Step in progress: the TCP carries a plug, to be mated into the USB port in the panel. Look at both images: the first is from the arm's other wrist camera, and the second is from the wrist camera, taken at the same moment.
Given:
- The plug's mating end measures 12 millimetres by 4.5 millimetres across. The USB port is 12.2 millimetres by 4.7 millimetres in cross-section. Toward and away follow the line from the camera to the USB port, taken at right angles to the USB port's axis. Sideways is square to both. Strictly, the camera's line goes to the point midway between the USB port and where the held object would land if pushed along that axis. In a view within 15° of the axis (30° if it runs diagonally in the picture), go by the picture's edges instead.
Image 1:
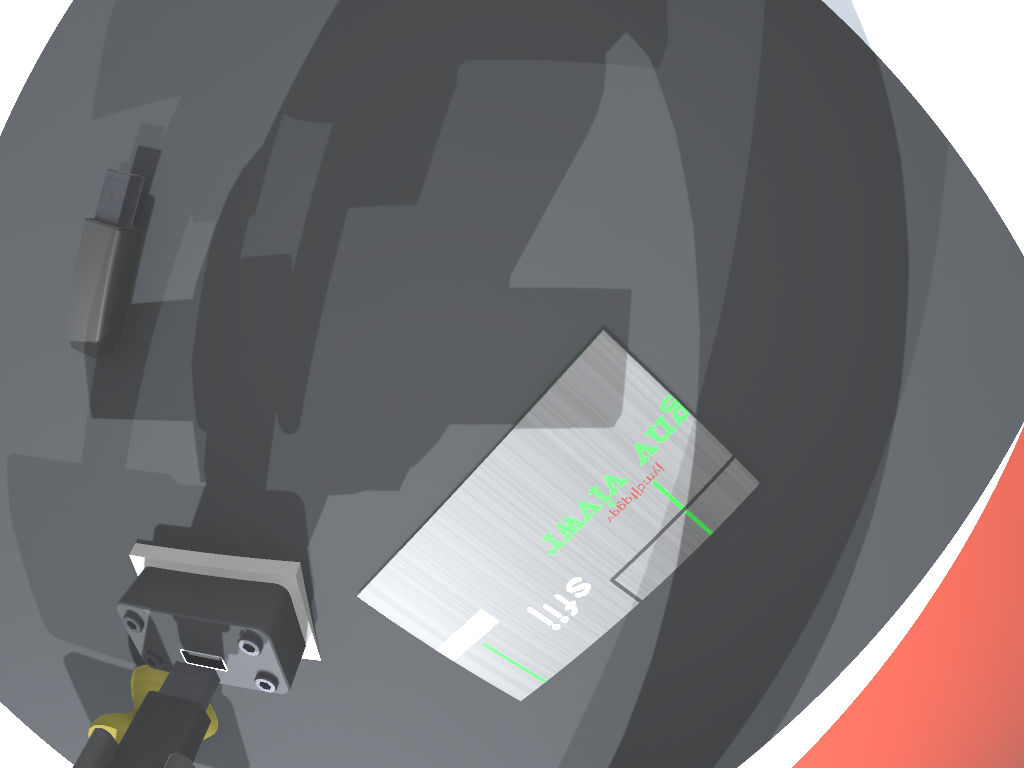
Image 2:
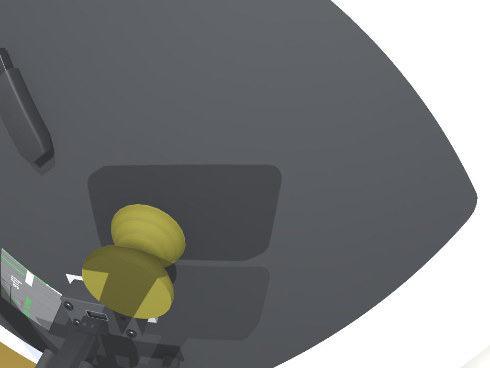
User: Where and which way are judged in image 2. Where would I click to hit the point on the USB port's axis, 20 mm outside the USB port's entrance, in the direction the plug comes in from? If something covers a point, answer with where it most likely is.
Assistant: x=82, y=343
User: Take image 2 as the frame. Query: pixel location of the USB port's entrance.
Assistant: x=96, y=315
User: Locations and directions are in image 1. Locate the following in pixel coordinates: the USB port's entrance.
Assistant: x=203, y=660
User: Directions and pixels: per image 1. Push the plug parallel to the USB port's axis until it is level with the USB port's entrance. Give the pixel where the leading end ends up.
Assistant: x=203, y=660
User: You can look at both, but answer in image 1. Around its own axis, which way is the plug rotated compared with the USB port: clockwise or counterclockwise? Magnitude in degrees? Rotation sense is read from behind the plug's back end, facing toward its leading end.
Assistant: 0°
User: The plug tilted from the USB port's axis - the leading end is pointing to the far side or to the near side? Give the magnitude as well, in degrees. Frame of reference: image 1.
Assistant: 0°
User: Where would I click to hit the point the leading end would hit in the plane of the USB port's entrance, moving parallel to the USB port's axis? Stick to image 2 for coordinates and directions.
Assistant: x=96, y=315
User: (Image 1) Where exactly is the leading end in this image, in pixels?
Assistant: x=198, y=670
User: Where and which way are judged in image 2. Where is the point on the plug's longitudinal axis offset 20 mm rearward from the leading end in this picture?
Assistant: x=79, y=349
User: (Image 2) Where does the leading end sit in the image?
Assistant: x=94, y=320
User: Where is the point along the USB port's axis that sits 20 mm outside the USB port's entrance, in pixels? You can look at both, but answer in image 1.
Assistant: x=173, y=719
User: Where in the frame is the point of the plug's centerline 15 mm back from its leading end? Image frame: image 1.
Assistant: x=175, y=714
